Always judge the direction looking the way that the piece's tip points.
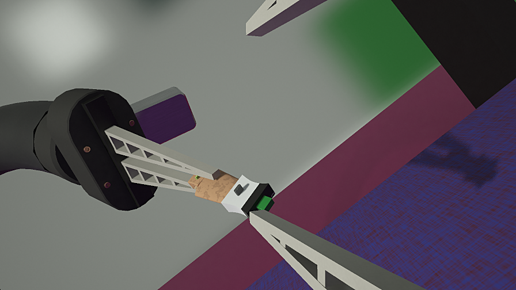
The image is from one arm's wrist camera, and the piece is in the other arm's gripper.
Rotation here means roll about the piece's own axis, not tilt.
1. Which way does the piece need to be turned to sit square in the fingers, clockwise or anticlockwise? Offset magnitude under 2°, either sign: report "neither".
anticlockwise
